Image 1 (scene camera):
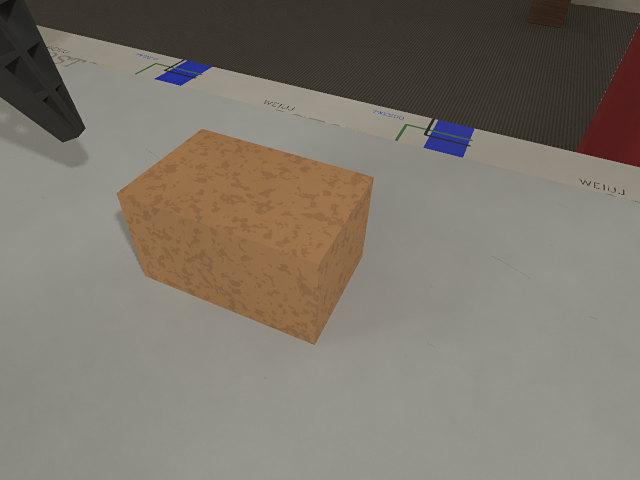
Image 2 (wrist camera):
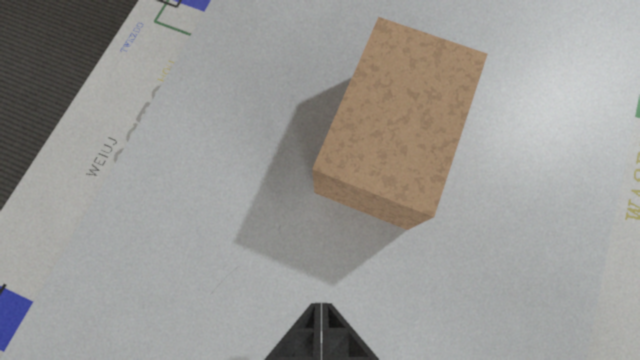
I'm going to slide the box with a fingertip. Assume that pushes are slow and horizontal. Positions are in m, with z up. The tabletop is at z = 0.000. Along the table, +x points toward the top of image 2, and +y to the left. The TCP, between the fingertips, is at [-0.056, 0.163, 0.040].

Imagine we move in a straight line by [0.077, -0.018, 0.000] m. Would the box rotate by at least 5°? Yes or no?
Yes
